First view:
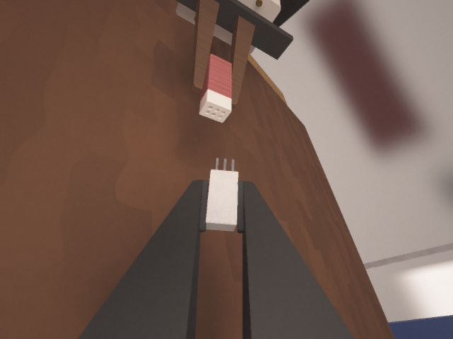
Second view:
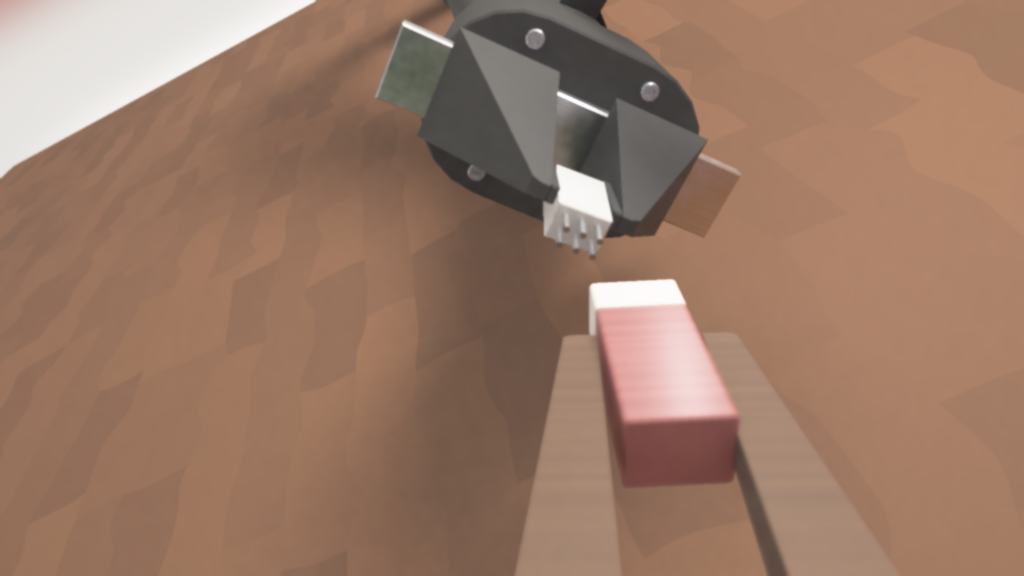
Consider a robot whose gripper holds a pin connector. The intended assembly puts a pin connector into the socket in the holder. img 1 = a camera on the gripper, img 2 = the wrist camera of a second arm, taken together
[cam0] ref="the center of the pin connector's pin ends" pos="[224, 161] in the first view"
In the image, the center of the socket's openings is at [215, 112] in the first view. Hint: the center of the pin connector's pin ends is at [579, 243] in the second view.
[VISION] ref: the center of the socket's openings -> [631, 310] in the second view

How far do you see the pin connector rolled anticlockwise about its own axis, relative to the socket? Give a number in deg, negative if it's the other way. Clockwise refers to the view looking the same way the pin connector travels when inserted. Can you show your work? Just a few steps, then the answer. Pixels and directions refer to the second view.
Across its tip, its midline runs from [560, 236] to [598, 250]
Matched to the socket, that would run from [559, 244] to [600, 242]
So it's rolled about 24° anticlockwise
=> +24
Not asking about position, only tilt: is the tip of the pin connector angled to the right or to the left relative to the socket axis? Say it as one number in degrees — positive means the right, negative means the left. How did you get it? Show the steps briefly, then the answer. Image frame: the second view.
Tip at [579, 243]
30 mm back along its center line: [573, 189]
If it were straight, that would be at [567, 192]
The difference has a component of 6.9 px to the right
At about 4.42 px/mm, that's 6.9 / 4.42 = 1.6 mm
Its rear end leans asin(1.6 / 30) = 3° that way, so its tip points to the left
=> -3
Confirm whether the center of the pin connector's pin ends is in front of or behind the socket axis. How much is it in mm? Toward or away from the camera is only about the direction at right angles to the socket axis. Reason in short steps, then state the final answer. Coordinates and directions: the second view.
The second view: tip at [579, 243], socket at [631, 310]
The first view: tip at [224, 161], socket at [215, 112]
Let g be the gap along the axis, d the offset away from the second view's camera, and s the offset to the right in the second view
s ≈ -5.5 mm
In the second view it looks 15.4 mm out along the axis: 0.48 g - 0.87 d - 0.04 s = 15.4
In the first view it looks 21.4 mm out along the axis: 0.72 g + 0.54 d - 0.43 s = 21.4
Solving: g = 28.0 mm, d = -2.0 mm
=> In front, 2.0 mm
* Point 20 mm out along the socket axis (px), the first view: [213, 144]
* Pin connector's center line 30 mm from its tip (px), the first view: [220, 225]
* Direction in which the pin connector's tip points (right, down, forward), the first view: [0.05, -0.84, 0.55]
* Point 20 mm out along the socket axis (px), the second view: [615, 260]
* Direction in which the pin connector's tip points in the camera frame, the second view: [-0.03, 0.46, -0.89]
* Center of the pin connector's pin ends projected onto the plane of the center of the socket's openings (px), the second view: [596, 309]
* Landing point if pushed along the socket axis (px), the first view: [225, 115]
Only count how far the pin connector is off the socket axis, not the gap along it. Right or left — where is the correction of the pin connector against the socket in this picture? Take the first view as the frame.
Left
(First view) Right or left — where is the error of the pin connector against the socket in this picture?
Right
